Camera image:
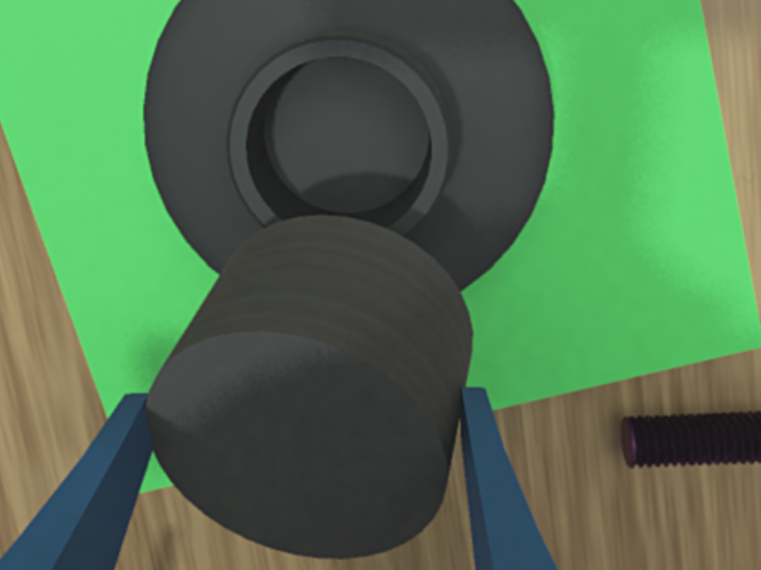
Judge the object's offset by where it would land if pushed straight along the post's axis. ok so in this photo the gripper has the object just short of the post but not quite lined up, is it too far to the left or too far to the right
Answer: too far to the right
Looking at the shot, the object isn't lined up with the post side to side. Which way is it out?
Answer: Right
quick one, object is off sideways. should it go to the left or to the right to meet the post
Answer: to the left
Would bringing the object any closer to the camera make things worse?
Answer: No
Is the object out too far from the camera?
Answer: Yes
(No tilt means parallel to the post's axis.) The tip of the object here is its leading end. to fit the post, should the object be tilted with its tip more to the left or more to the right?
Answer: left
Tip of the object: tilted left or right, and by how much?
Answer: Right by 5°
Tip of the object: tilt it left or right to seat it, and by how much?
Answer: Left by 5°
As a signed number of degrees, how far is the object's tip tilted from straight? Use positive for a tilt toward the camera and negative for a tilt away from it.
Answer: +20°
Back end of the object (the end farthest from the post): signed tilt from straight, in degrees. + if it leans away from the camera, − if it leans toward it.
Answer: 20°
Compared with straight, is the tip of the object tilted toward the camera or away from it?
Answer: The tip is tilted 20° toward the camera.
